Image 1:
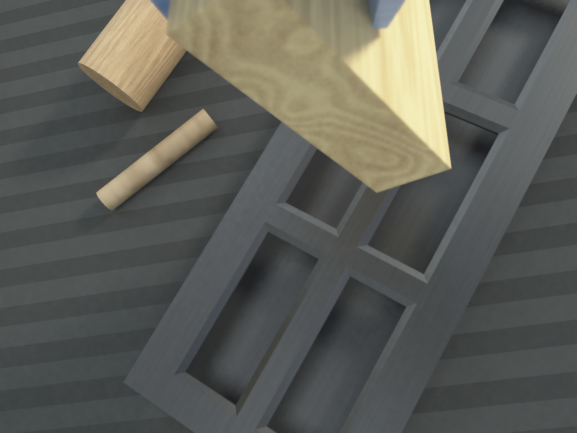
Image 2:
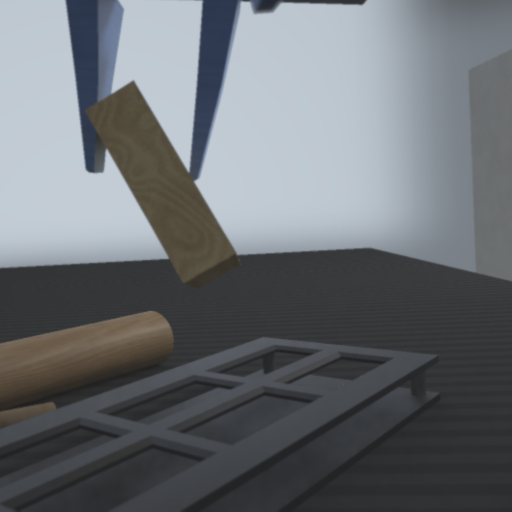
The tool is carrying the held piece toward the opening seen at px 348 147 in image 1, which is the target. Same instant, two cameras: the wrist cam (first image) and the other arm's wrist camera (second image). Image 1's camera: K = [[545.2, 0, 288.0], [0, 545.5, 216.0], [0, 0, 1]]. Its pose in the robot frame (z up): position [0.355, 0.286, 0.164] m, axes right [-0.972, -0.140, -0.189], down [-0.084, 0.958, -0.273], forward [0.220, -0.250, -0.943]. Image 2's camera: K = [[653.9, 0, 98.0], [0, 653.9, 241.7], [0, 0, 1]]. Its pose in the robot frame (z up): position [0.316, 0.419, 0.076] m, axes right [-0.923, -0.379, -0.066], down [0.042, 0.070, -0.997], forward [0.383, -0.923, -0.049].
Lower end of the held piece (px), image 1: (403, 91)
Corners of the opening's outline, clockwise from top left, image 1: (359, 73), (411, 95), (335, 227), (284, 201)
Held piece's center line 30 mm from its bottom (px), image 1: (325, 5)
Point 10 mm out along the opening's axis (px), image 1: (345, 133)
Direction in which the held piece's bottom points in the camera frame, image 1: [0.62, 0.35, 0.71]
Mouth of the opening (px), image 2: (173, 396)
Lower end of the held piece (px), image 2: (215, 273)
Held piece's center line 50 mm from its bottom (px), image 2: (134, 134)
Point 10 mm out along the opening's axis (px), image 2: (172, 365)
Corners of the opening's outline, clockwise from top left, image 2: (104, 411), (195, 376), (237, 383), (147, 421)
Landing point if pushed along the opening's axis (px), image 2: (222, 401)
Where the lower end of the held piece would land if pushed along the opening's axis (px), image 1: (402, 158)
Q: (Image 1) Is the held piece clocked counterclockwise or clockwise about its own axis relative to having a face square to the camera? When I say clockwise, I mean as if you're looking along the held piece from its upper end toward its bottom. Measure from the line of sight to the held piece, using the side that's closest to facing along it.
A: Clockwise
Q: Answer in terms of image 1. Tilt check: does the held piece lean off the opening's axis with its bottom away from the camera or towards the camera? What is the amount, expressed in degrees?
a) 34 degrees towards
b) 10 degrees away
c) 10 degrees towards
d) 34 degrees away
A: c
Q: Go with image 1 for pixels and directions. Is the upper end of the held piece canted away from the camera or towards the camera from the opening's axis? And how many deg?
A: Away, 10 degrees
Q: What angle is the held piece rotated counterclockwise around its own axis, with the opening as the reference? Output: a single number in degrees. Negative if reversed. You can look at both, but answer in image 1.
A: +34
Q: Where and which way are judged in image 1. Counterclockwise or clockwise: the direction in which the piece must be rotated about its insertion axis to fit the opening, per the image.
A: clockwise
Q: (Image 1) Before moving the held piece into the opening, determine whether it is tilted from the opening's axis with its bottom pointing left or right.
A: Right
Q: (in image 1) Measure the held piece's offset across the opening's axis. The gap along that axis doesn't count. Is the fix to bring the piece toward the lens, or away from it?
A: Away from the lens, 5.3 mm.
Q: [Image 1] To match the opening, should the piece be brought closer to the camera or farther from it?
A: Farther
